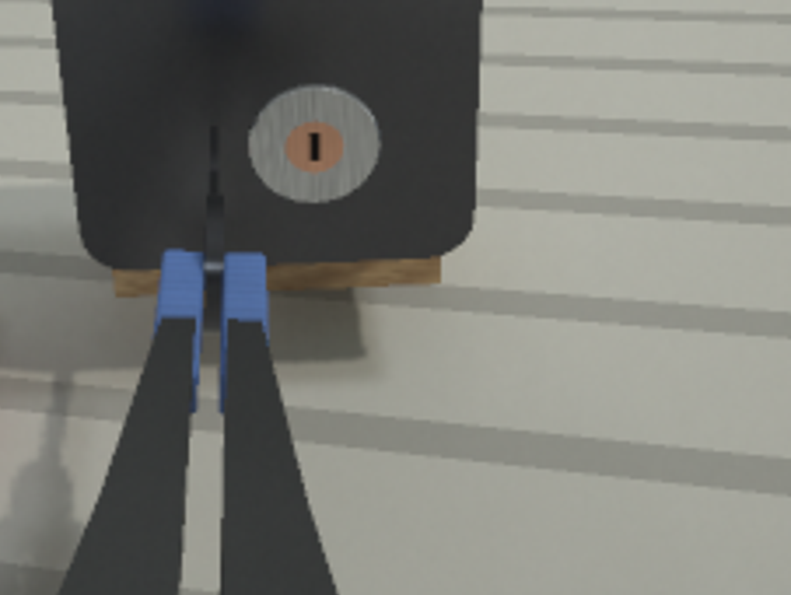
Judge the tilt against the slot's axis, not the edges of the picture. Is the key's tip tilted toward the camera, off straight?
Yes.
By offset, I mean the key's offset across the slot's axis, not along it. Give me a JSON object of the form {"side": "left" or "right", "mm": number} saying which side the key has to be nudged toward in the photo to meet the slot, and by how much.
{"side": "right", "mm": 21}
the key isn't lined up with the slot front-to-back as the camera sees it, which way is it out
forward, toward the camera
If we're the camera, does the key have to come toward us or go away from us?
away from us
